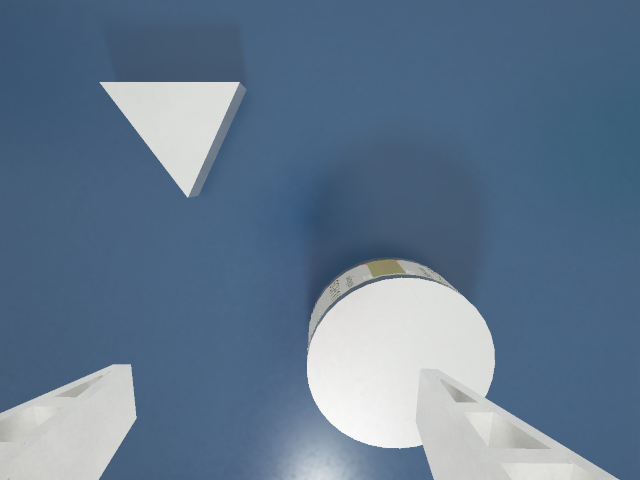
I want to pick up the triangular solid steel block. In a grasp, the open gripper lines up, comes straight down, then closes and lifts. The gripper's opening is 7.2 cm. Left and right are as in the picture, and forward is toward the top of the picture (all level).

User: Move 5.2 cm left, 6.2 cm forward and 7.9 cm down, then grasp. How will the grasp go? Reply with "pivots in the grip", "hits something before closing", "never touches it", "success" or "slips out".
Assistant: never touches it
